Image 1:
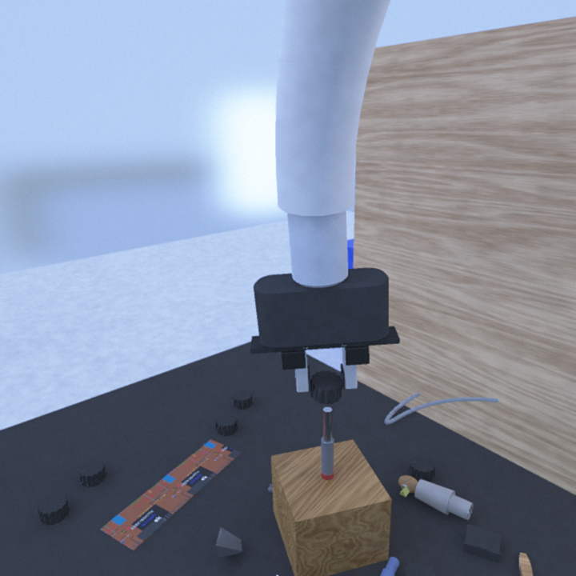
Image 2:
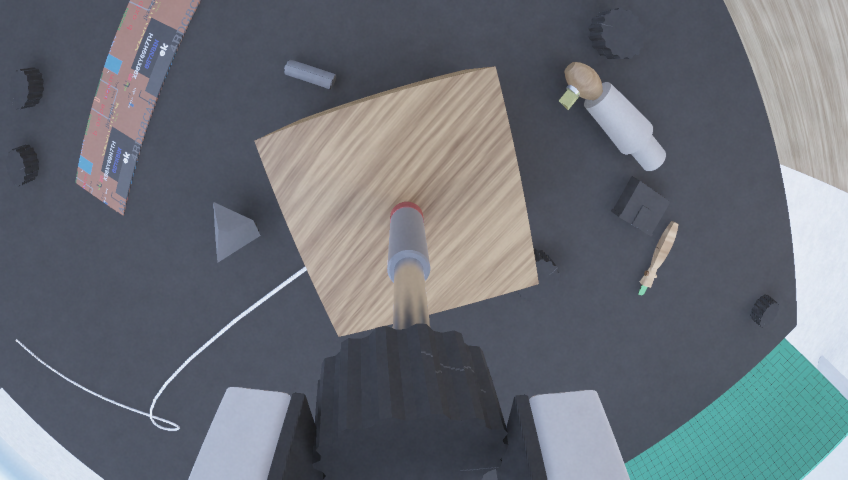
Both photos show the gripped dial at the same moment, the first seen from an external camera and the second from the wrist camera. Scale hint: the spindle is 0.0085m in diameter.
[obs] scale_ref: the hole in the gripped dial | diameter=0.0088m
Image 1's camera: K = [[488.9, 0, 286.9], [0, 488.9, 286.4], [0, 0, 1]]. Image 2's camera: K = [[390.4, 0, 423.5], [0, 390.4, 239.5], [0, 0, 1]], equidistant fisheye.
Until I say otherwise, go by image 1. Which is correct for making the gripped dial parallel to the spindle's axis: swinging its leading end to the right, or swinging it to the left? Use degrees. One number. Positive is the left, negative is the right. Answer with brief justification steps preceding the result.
Leading end at (325, 394)
10 mm back along its center line: (326, 385)
If it were straight, that would be at (325, 384)
The difference has a component of 0.8 px to the right
At about 1.06 px/mm, that's 0.8 / 1.06 = 0.8 mm
Its rear end leans asin(0.8 / 10) = 5° that way, so its leading end points to the left
Answer: -5
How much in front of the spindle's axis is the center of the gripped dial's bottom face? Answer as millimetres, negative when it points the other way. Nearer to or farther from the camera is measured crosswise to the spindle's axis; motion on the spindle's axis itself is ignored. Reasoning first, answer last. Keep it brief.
Image 1: leading end at (325, 394), spindle at (327, 409)
Image 2: leading end at (404, 383), spindle at (412, 344)
Let g be the gap along the axis, d the offset away from image 1's camera, and s the offset to the right in image 1
s ≈ -2.1 mm
In image 1 it looks 14.4 mm out along the axis: 0.83 g + 0.55 d = 14.4
In image 2 it looks 7.0 mm out along the axis: 0.63 g - 0.77 d + 0.07 s = 7.0
Solving: g = 15.2 mm, d = 3.2 mm
Answer: -3.2
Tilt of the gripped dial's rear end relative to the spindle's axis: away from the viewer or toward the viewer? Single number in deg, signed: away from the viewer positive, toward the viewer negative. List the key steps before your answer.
If it were straight, the gripped dial would be seen about 58° from end-on
It's seen about 50° from end-on
Its rear end leans 58 - 50 = 8° toward the viewer, so its leading end points away from the viewer
Answer: -8
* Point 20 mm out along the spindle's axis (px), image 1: (327, 391)
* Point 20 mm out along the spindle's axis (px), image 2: (415, 415)
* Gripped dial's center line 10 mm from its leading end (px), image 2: (409, 431)
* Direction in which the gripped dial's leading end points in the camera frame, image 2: [-0.12, -0.53, 0.84]
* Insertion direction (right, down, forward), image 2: [-0.05, -0.40, 0.91]
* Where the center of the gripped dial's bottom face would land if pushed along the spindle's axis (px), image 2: (403, 333)
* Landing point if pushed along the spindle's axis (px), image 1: (325, 407)
